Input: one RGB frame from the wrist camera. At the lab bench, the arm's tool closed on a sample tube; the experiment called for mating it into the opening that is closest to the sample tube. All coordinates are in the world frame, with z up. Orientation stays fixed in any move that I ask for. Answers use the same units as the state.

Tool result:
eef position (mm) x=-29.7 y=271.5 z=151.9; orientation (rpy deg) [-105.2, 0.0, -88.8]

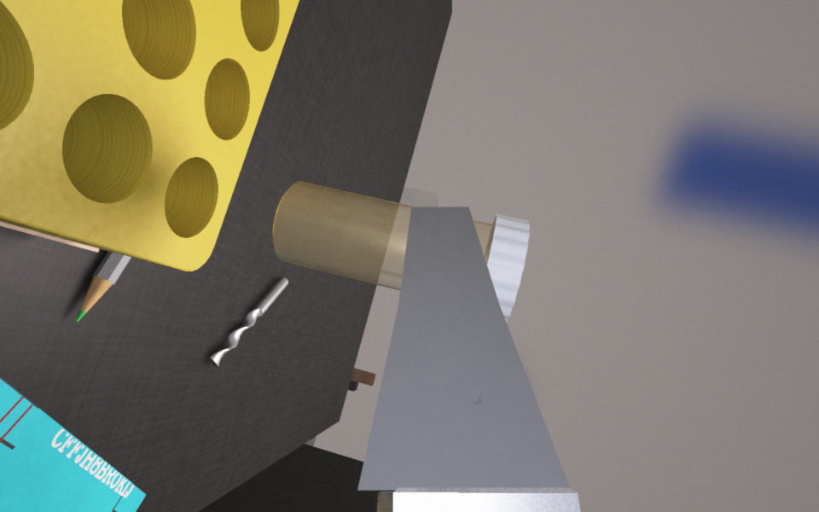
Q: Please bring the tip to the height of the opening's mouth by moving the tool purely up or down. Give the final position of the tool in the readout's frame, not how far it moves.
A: x=-29.7 y=271.5 z=117.8
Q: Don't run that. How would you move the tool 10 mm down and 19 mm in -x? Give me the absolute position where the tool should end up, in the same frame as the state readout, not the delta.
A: x=-48.7 y=271.5 z=141.9
